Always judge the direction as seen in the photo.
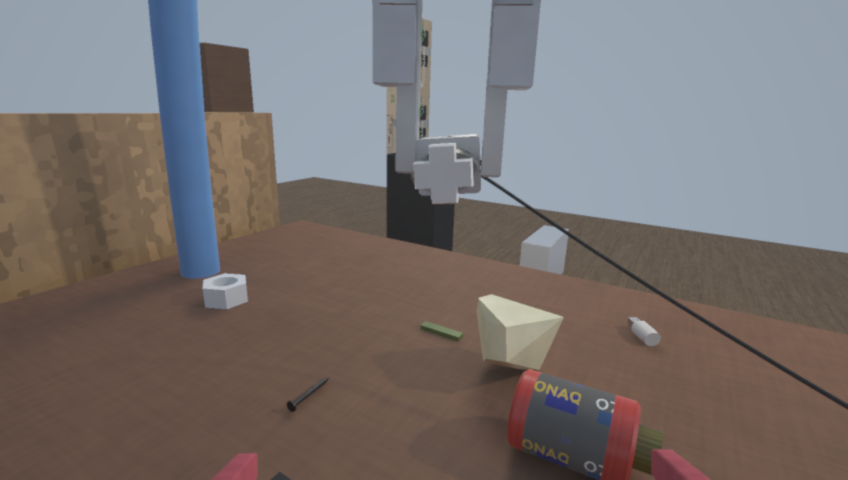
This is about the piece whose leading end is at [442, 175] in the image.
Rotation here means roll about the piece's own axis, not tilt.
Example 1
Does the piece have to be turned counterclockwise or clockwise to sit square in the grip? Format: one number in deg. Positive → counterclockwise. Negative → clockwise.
-6

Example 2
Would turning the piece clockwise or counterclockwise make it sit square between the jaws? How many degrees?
Clockwise, 6°
